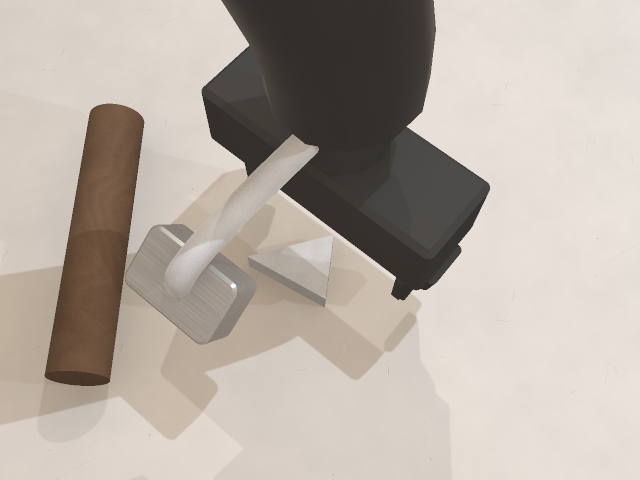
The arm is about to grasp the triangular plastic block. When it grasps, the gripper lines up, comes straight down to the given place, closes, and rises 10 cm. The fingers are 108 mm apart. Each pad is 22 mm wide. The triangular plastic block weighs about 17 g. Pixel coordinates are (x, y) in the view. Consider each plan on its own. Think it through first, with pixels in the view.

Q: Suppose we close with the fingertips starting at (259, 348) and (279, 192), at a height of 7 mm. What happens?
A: Way in: clear.
The fingers overlap it by 10 mm from their tips.
Width at the pads: 21 mm
Once gripped, the pads press on it about 25° from head-on.
Weight: about 17 g
Center of mass: (302, 267), 19 mm horizontally from the middle of where it's gripped
The pads can hold that.
Answer: It's held firmly, and lifts cleanly.

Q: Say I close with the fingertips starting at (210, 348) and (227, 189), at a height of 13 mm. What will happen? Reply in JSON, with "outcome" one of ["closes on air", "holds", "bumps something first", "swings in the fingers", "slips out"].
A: Way in: clear.
Between the pads: nothing. They close 6 mm to the side of it.
Answer: {"outcome": "closes on air"}

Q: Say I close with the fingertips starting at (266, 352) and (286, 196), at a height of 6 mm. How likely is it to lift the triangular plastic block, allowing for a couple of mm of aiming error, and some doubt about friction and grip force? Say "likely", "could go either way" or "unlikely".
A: Way in: clear.
The fingers overlap it by 10 mm from their tips.
Width at the pads: 24 mm
Once gripped, the pads press on it about 25° from head-on.
Weight: about 17 g
Center of mass: (302, 267), 15 mm horizontally from the middle of where it's gripped
The pads can hold that.
Answer: likely

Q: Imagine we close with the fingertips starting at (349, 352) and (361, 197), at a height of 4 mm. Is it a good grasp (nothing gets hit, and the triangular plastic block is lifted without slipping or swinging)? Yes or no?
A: Way in: clear.
Between the pads: nothing. They close 5 mm to the side of it.
Answer: No

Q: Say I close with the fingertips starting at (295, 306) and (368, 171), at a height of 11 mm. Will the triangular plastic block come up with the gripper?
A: Way in: clear.
The fingers overlap it by 6 mm from their tips.
Width at the pads: 40 mm
Once gripped, the pads press on it head-on.
Weight: about 17 g
Center of mass: (302, 267), 9 mm horizontally from the middle of where it's gripped
The pads can hold that.
Answer: Yes.

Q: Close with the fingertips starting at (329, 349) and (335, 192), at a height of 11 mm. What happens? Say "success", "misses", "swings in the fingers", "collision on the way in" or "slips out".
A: Way in: clear.
The fingers overlap it by 5 mm from their tips.
Width at the pads: 43 mm
Once gripped, the pads press on it head-on.
Weight: about 17 g
Center of mass: (302, 267), 15 mm horizontally from the middle of where it's gripped
The pads can hold that.
Answer: success

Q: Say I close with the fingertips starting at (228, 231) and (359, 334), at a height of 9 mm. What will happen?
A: Way in: clear.
The fingers overlap it by 7 mm from their tips.
Width at the pads: 54 mm
Once gripped, the pads press on it head-on.
Weight: about 17 g
Center of mass: (302, 267), 10 mm horizontally from the middle of where it's gripped
The pads can hold that.
Answer: It's held firmly, and lifts cleanly.

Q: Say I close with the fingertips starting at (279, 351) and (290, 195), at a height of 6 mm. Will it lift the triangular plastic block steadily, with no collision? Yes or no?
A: Way in: clear.
The fingers overlap it by 10 mm from their tips.
Width at the pads: 29 mm
Once gripped, the pads press on it about 25° from head-on.
Weight: about 17 g
Center of mass: (302, 267), 10 mm horizontally from the middle of where it's gripped
The pads can hold that.
Answer: Yes
